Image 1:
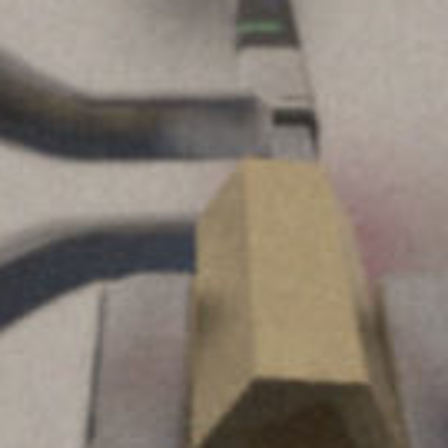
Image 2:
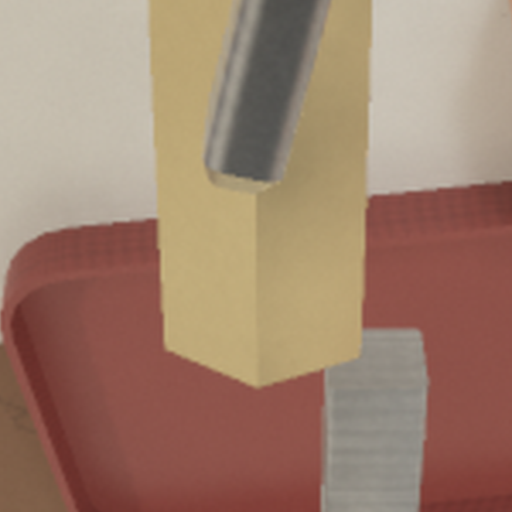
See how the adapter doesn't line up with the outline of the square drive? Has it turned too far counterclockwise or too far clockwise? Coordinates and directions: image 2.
counterclockwise

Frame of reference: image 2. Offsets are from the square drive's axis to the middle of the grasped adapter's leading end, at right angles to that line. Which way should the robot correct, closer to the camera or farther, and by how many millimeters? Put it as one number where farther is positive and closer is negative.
+2 mm

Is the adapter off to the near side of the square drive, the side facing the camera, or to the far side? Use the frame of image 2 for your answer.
near

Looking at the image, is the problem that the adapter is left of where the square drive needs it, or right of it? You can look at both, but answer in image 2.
It's left of it.
